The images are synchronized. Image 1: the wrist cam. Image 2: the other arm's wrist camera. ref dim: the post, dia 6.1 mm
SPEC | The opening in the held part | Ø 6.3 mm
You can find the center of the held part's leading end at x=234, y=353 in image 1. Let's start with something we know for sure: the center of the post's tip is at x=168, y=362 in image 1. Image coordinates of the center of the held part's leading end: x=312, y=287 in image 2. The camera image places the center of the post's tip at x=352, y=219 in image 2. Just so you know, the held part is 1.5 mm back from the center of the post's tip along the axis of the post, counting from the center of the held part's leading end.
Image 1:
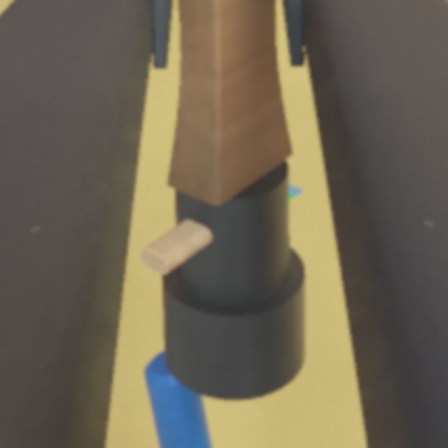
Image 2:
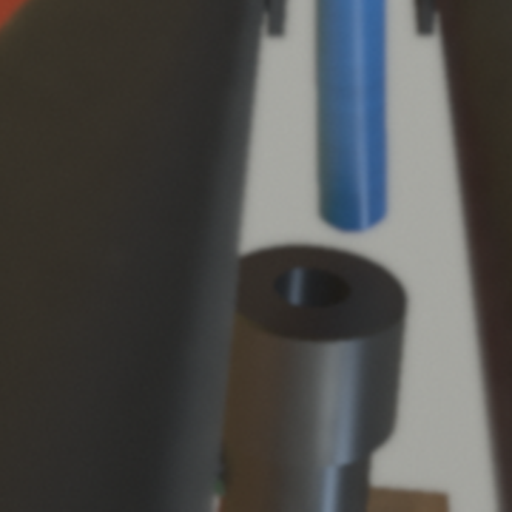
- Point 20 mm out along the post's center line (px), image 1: x=137, y=207
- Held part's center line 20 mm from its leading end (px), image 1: x=231, y=191
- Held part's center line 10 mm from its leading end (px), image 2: x=301, y=404
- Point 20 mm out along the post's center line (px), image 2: x=354, y=425
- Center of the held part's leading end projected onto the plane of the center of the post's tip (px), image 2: x=312, y=270
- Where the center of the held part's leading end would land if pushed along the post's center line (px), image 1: x=237, y=365
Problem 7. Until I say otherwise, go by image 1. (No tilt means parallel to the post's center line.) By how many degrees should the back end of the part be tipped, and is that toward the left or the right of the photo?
8°, toward the left.
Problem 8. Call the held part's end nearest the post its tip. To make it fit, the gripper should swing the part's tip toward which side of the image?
Right
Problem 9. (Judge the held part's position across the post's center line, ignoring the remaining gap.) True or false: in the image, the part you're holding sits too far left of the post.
False
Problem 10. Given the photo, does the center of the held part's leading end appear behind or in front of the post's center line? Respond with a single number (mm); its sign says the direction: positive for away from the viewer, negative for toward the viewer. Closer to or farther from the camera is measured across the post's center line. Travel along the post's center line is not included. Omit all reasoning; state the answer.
-3
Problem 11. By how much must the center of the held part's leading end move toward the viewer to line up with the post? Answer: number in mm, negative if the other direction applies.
-3
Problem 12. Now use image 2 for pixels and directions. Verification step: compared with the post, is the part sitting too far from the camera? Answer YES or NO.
NO
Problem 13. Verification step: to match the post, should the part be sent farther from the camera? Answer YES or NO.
YES
